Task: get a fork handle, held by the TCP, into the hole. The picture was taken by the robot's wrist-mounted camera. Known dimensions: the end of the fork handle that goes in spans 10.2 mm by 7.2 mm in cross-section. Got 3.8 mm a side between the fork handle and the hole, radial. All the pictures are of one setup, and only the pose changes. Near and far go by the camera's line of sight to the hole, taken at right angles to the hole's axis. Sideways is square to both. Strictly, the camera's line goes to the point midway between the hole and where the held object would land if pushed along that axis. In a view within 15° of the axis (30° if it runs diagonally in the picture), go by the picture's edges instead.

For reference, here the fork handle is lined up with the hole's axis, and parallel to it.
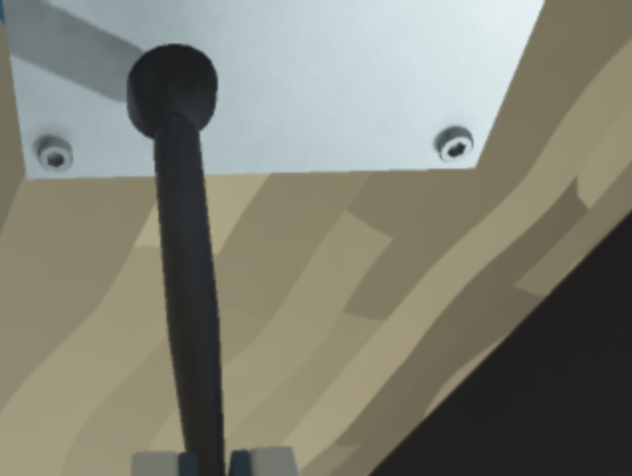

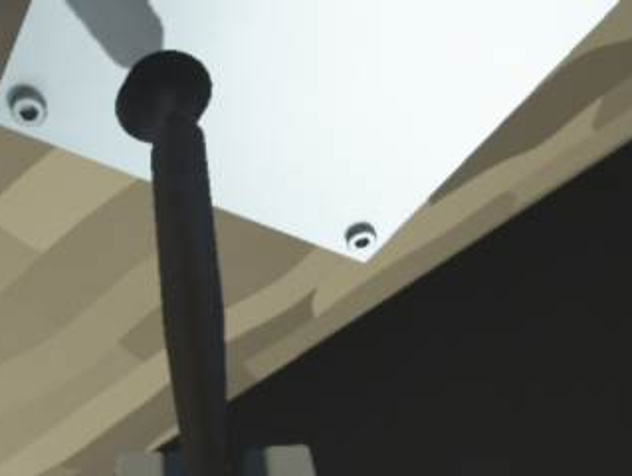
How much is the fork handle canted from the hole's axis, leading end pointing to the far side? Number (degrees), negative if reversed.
0
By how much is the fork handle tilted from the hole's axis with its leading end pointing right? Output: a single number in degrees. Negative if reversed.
0
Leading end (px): (175, 128)
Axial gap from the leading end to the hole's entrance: 0.94 cm

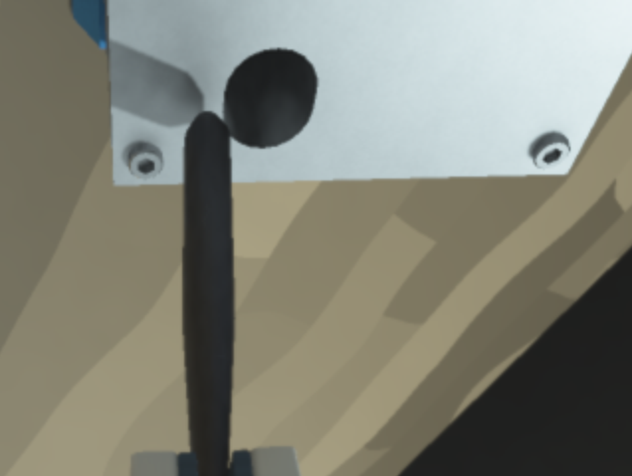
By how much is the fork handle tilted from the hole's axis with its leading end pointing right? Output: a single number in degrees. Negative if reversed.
4
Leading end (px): (206, 127)
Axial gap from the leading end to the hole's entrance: 0.34 cm

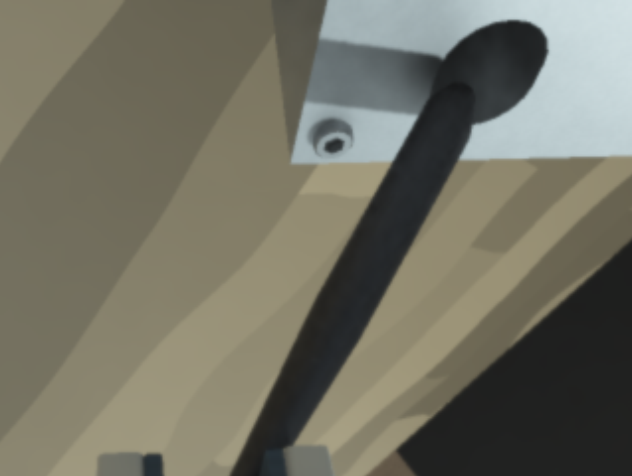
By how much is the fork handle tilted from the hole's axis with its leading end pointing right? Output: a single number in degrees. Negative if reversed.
31
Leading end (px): (459, 99)
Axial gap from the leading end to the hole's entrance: 0.13 cm

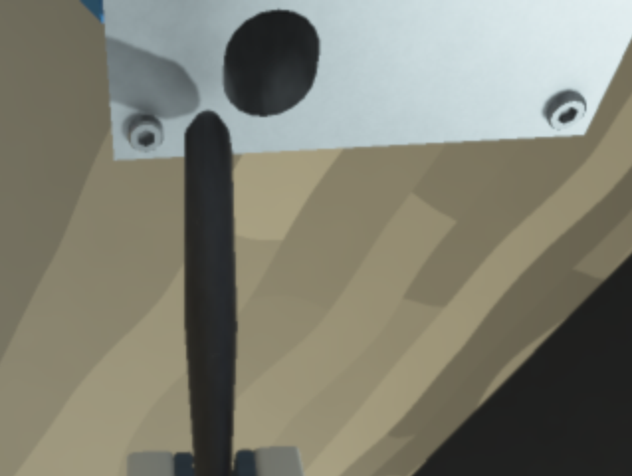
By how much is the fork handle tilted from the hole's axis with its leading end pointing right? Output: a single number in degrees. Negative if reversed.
4
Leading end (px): (208, 127)
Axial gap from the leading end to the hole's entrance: 0.48 cm

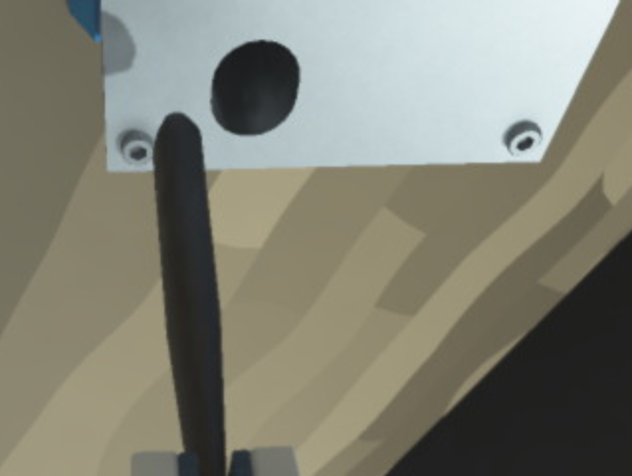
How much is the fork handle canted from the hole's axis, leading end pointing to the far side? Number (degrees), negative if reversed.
0
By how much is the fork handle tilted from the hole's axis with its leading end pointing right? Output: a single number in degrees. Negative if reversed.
0
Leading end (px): (175, 128)
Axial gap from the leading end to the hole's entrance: 1.18 cm

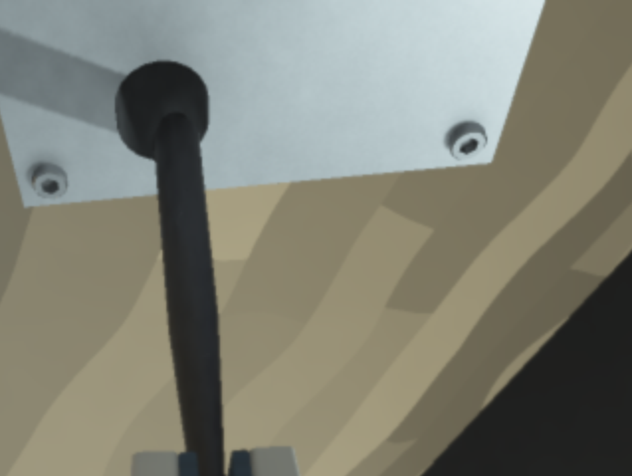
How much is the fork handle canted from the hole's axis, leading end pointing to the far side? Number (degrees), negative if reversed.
0
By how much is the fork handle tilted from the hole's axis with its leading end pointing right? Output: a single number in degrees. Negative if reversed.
0
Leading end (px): (175, 128)
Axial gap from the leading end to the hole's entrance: 0.11 cm
